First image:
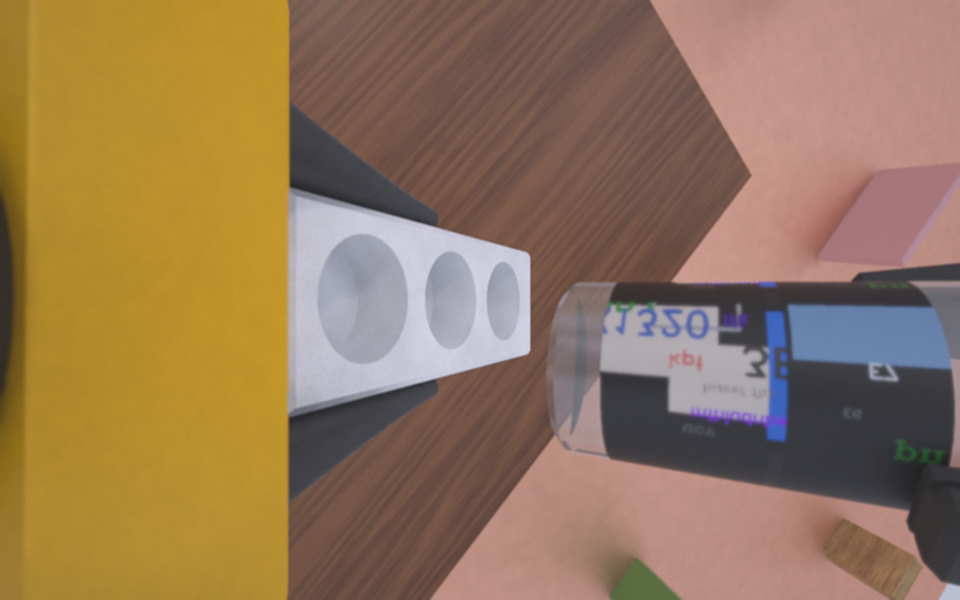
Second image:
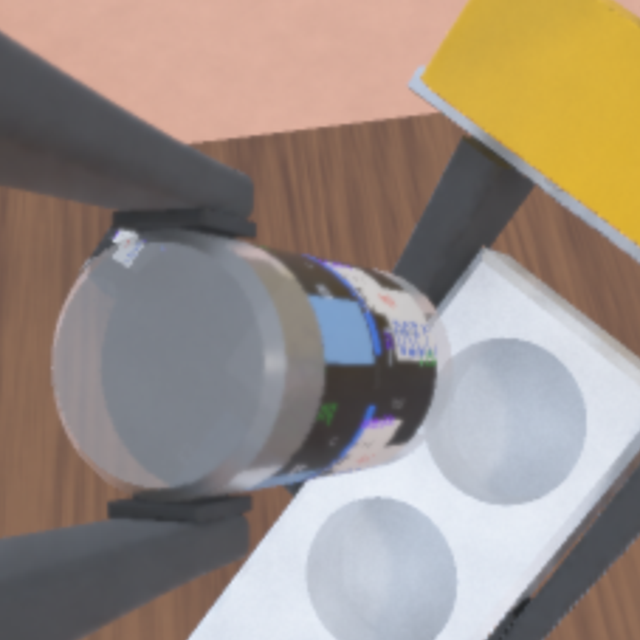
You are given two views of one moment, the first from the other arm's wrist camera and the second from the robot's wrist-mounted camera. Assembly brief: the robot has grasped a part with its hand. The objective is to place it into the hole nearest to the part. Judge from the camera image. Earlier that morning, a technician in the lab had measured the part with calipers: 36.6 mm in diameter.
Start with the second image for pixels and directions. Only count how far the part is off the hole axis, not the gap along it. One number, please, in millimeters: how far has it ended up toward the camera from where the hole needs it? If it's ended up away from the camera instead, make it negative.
-9.7 mm

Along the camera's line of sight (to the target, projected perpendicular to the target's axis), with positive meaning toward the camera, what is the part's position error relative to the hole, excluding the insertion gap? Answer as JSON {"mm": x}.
{"mm": -9.7}

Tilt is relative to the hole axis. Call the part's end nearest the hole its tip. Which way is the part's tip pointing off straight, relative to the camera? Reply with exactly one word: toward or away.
toward

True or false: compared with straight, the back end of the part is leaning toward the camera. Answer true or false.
false

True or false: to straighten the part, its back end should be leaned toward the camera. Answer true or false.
true

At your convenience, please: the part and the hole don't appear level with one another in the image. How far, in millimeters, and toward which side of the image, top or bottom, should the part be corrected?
Toward the bottom, 11.8 mm

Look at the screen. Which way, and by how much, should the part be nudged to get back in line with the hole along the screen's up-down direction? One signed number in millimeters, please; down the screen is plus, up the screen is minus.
+11.8 mm

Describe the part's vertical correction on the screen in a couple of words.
Move it down
